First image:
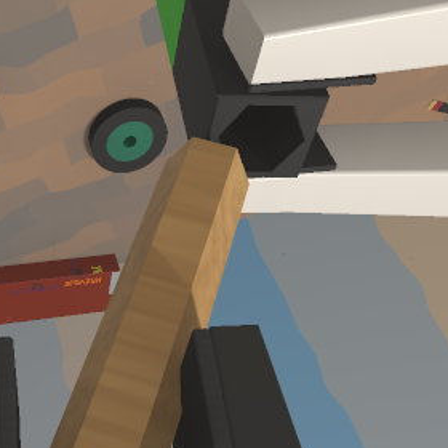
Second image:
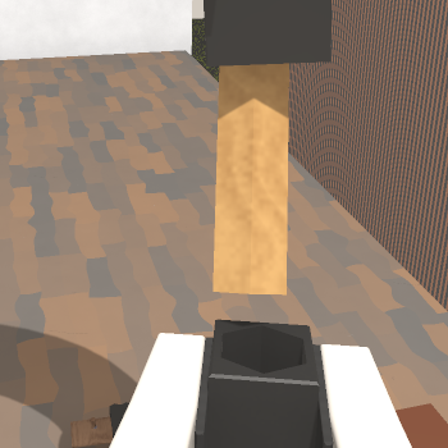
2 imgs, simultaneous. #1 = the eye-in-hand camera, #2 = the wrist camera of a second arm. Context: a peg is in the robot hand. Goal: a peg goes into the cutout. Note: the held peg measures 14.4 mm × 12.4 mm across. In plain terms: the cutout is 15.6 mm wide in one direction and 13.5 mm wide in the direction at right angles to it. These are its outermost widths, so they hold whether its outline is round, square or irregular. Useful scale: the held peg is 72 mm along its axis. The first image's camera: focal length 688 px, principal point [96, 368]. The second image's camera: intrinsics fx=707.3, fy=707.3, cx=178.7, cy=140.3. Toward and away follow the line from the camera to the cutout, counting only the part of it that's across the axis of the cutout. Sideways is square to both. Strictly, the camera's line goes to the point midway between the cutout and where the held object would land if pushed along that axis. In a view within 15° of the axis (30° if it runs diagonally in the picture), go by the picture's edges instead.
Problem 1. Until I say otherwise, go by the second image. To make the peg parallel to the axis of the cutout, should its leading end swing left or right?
left

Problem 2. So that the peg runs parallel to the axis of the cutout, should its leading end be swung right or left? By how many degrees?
left, 2°
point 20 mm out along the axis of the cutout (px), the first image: [287, 225]
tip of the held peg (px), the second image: [249, 292]

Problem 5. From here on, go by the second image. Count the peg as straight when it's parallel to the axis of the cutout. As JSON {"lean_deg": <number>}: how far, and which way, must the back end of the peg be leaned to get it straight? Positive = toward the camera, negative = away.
{"lean_deg": 22}
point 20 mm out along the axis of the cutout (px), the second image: [269, 231]
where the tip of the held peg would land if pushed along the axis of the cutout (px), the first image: [202, 152]
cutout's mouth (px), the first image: [260, 140]
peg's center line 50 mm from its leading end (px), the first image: [119, 423]
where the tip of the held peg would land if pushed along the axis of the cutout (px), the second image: [247, 319]
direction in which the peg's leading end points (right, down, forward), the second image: [-0.04, 0.99, -0.17]

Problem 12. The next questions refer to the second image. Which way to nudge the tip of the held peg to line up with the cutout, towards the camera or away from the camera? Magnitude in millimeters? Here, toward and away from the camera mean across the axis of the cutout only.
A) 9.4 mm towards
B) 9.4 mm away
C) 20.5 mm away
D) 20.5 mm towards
A

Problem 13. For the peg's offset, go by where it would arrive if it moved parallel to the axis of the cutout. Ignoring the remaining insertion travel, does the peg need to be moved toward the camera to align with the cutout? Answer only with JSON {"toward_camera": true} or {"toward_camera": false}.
{"toward_camera": true}

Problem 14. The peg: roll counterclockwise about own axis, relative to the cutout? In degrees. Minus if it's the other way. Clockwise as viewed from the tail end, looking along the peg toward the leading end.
+1
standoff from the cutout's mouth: 5.2 mm
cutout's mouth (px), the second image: [263, 347]
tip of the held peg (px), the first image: [207, 172]

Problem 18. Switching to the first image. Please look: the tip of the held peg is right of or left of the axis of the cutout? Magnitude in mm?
left, 9.6 mm

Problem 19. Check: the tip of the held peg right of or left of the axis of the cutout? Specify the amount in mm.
left, 9.6 mm
